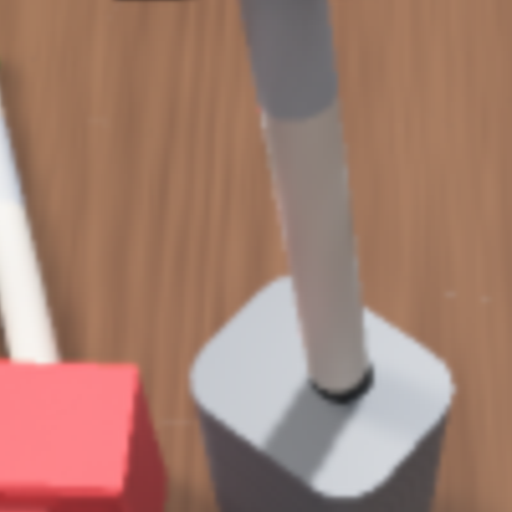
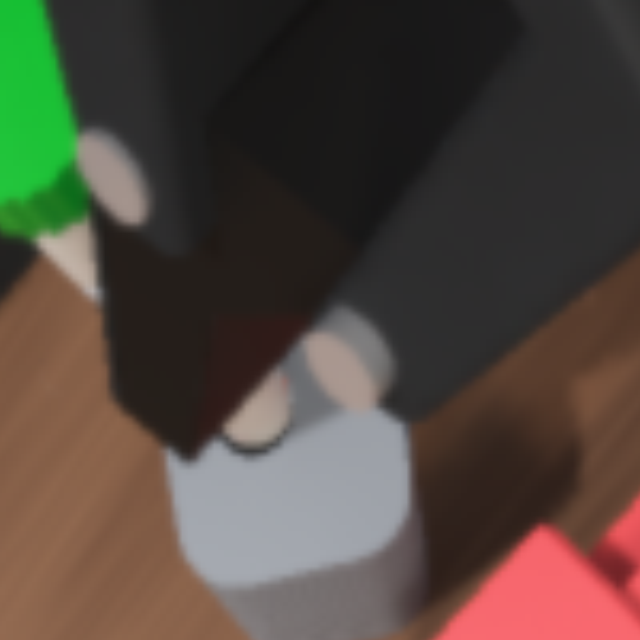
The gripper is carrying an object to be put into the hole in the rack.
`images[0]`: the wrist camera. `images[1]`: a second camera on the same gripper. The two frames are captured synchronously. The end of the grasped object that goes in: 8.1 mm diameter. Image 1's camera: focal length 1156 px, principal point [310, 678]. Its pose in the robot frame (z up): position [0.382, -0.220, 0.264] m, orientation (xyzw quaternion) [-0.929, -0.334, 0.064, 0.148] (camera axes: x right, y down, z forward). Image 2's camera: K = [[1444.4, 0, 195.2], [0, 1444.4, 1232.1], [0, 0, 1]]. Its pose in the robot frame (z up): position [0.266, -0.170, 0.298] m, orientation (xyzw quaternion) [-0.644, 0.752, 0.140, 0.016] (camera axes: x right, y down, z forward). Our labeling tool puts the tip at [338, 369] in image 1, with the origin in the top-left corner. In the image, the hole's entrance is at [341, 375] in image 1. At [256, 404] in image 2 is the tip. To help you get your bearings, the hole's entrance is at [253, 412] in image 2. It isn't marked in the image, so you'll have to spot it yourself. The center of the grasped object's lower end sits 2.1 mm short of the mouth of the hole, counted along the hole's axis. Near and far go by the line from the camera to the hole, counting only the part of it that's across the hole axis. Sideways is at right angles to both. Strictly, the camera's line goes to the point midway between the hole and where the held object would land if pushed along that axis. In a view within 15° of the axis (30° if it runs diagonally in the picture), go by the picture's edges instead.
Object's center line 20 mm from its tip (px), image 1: [321, 256]
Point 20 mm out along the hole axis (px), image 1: [342, 279]
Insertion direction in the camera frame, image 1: [0.02, 0.32, 0.95]
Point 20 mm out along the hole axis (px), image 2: [218, 338]
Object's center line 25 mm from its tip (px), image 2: [213, 351]
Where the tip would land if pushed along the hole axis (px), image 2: [259, 411]
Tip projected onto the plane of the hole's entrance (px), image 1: [338, 378]

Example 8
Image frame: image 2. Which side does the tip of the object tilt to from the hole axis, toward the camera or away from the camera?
Away

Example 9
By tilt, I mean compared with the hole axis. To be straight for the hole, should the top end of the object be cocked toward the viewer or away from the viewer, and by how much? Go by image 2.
Away from the viewer, 8°

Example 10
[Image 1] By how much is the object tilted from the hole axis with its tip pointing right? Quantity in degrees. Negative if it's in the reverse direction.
+6

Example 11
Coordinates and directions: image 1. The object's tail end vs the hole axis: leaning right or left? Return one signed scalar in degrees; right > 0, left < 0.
-6

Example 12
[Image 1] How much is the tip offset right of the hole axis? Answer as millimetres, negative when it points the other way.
0
